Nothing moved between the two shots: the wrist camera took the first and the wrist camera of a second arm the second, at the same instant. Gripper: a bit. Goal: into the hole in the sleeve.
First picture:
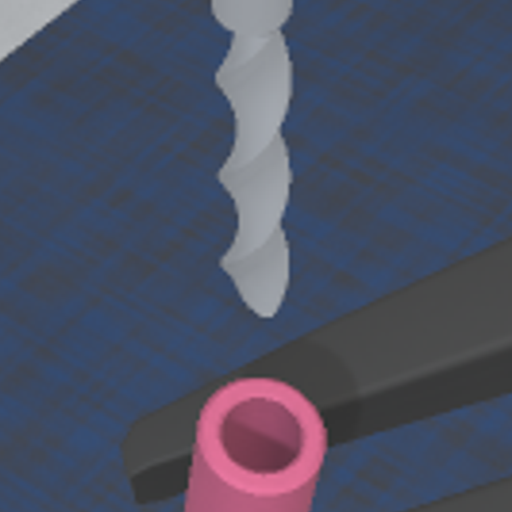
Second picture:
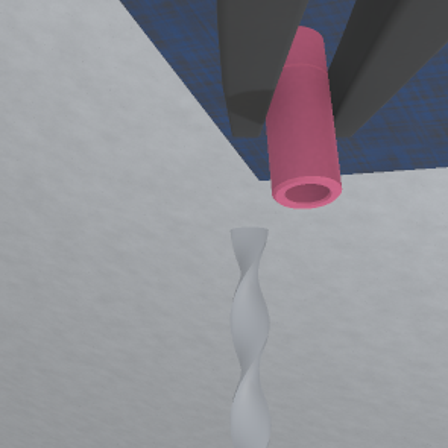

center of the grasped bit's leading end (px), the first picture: [255, 291]
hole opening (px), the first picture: [262, 433]
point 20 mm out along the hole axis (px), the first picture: [289, 304]
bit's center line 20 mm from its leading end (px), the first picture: [253, 142]
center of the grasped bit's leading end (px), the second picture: [249, 230]
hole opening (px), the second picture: [307, 195]
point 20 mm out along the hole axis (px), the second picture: [322, 345]
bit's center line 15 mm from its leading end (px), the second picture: [250, 350]
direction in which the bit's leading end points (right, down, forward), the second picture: [0.05, -0.90, 0.44]
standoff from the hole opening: 6 mm
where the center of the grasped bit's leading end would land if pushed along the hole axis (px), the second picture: [246, 188]
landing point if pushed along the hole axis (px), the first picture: [248, 327]

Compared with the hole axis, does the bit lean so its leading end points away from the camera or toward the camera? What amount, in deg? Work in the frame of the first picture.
0°

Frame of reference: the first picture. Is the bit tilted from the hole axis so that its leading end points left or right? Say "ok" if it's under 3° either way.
right

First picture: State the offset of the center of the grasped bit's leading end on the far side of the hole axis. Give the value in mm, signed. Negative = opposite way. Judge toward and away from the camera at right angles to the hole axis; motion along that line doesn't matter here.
8

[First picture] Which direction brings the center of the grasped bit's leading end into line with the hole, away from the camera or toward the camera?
toward

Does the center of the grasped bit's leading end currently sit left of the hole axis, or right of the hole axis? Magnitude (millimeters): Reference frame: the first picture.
left, 2 mm

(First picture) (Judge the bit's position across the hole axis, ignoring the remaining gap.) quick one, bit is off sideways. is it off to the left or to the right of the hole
to the left
